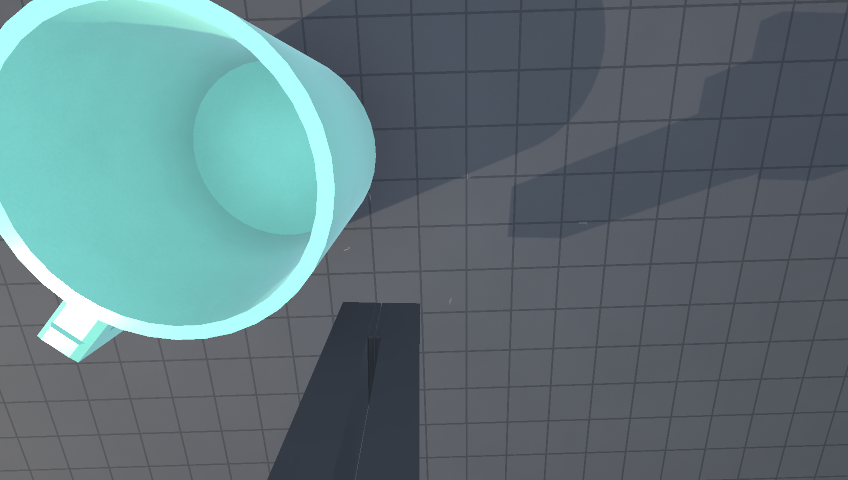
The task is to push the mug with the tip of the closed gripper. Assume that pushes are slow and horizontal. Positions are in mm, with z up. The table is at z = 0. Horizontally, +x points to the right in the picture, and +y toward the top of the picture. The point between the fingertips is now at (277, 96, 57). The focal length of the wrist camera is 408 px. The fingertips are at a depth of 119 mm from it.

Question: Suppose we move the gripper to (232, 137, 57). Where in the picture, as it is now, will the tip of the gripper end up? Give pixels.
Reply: (203, 194)

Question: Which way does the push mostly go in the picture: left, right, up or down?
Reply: left

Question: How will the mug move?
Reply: It slides along with almost no turn.
